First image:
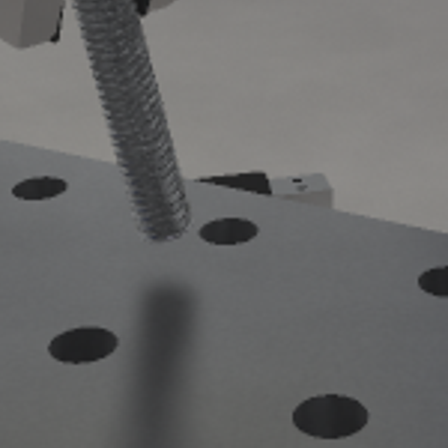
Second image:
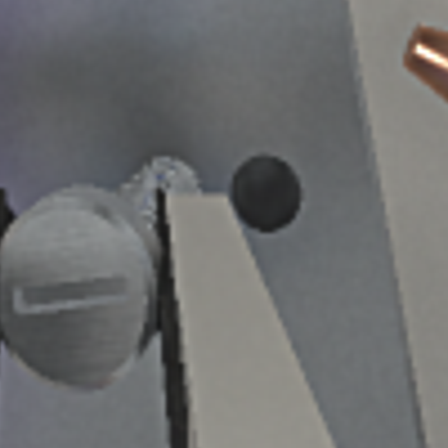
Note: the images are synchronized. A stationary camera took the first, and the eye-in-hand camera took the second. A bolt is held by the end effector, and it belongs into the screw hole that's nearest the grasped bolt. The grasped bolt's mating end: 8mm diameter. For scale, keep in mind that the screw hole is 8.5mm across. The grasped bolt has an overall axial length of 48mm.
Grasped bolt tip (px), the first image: [166, 228]
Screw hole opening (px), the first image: [228, 231]
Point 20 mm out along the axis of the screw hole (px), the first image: [222, 99]
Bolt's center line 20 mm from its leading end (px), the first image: [130, 97]
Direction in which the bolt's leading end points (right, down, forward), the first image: [0.20, 0.91, 0.37]
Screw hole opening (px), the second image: [266, 193]
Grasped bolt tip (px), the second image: [168, 193]
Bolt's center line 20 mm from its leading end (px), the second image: [134, 228]
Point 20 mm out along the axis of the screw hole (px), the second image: [277, 247]
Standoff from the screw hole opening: 4.9 mm
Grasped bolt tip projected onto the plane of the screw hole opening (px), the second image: [168, 181]
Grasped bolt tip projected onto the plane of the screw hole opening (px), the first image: [168, 261]

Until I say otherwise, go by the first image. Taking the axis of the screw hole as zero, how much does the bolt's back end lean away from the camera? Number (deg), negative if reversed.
-4.2

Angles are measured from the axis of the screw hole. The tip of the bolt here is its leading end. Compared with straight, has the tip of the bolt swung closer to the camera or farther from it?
farther

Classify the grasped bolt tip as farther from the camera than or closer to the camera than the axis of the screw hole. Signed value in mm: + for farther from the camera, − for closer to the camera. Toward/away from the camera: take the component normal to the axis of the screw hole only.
-7.8

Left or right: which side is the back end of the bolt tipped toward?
Left

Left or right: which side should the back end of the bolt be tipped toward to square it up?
Right

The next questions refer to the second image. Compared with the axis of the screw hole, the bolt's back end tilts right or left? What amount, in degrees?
10.0 degrees left

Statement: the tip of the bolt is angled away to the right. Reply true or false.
true

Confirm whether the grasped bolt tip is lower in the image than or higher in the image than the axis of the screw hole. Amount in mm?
1.1 mm higher
